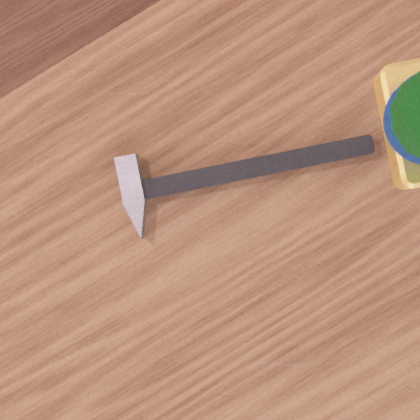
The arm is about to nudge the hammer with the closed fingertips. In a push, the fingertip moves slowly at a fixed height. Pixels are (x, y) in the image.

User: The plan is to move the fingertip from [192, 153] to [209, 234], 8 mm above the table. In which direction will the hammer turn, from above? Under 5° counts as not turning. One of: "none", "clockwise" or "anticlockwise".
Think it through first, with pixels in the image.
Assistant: In the image, it goes mostly down.
The center of mass is at [152, 185].
The push's line passes right of the center of mass.
Pushing down, right of the center of mass, turns it clockwise.
Answer: clockwise
